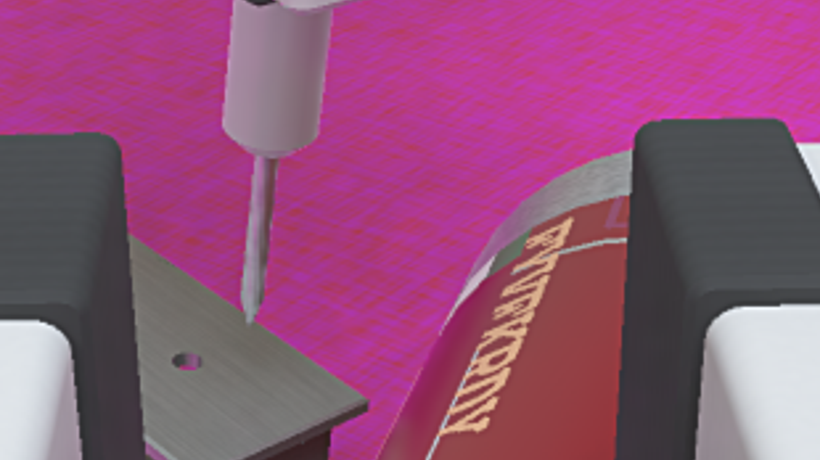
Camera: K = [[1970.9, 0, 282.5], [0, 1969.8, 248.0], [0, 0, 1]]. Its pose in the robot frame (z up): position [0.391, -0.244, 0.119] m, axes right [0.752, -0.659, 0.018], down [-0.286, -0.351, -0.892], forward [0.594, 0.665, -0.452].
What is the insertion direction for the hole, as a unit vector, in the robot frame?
[0.00, 0.09, -1.00]
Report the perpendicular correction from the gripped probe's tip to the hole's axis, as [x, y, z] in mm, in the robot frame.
[-4.1, 5.3, 0.5]
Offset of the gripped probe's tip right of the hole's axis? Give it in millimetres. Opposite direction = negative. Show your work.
Tip at [249, 326], hole at [187, 361]
Gap along the axis ≈ 6.1 mm
Pushed straight in, it lands at [245, 371]
Its miss has a component of 58.8 px right
Scale that way ≈ 8.85 px/mm
Offset = 58.8 / 8.85 = 6.6 mm
So: +6.6
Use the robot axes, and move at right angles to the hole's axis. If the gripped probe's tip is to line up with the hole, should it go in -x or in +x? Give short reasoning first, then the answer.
Move right ≈ -6.6 mm, along [0.75, -0.66, -0.06]
Move away from the camera ≈ 1.2 mm, along [0.66, 0.75, 0.06]
x: -6.6 × 0.75 + 1.2 × 0.66 = -4.2 mm
So: -x
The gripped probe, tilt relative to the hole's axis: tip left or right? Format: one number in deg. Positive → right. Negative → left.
-1
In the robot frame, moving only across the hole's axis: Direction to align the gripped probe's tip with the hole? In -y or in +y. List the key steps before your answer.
Move right ≈ -6.6 mm, along [0.75, -0.66, -0.06]
Move away from the camera ≈ 1.2 mm, along [0.66, 0.75, 0.06]
y: -6.6 × -0.66 + 1.2 × 0.75 = 5.3 mm
So: +y
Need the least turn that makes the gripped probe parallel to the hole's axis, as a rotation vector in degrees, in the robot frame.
[-2, 0, 0]
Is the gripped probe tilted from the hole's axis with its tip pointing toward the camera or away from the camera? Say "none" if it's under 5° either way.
none
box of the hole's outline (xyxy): [171, 352, 203, 370]
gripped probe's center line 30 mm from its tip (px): [274, 88]
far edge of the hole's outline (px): [188, 352]
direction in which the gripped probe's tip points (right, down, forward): [-0.10, 0.84, 0.54]
